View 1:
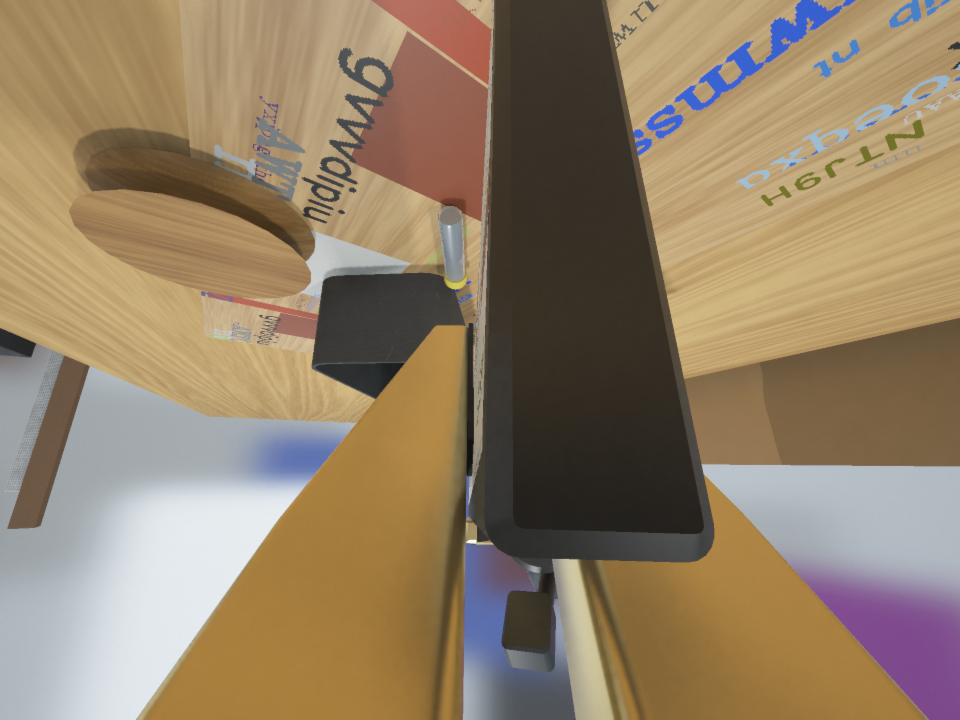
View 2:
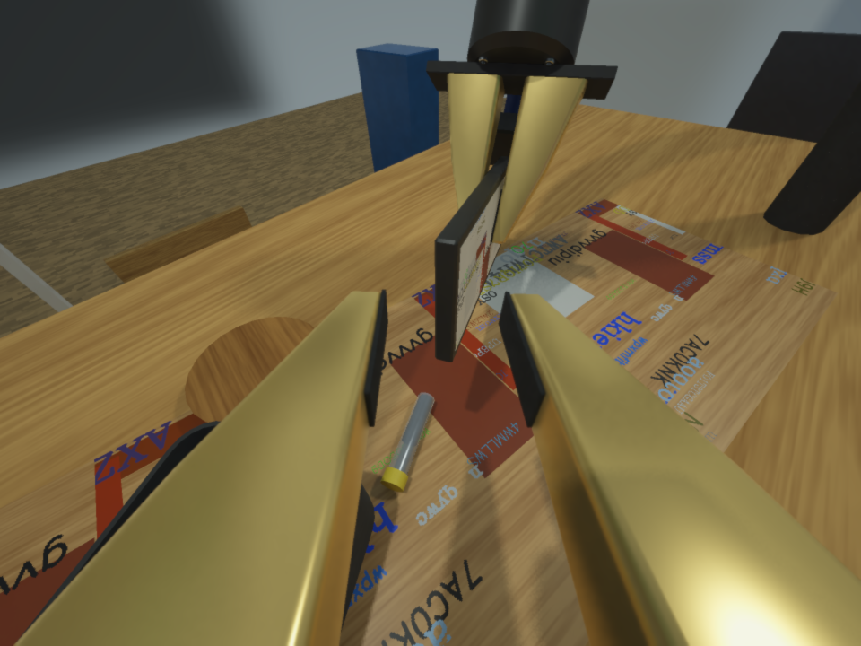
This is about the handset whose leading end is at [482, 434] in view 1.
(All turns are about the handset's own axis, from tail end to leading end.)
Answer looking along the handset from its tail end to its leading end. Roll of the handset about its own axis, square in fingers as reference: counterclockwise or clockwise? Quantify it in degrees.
Clockwise, 2°
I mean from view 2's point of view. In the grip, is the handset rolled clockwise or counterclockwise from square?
Counterclockwise
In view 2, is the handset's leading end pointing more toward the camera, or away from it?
Toward
